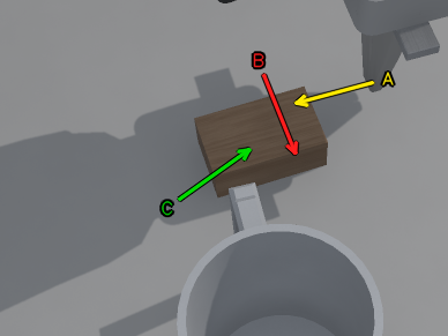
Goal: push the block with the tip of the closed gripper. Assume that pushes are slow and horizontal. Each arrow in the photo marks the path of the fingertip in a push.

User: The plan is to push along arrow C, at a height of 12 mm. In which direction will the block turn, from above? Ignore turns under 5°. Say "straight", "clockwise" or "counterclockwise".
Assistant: straight
